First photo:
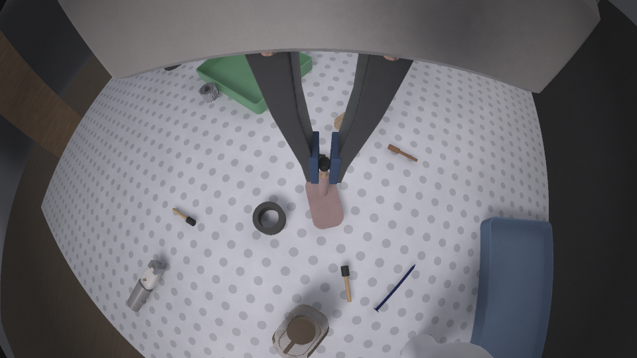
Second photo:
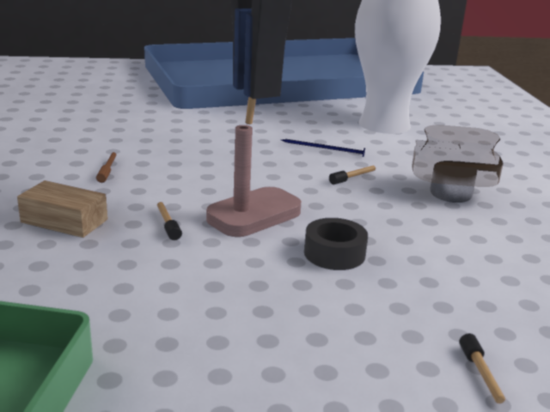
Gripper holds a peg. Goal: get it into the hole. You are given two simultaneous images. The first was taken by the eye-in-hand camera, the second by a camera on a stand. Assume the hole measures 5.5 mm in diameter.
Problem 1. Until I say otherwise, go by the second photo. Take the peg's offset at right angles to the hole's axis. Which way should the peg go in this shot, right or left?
It should go left.

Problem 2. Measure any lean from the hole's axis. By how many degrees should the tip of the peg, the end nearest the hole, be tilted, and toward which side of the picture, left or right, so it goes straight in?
6° to the right

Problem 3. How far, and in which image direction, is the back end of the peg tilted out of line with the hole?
6° to the right
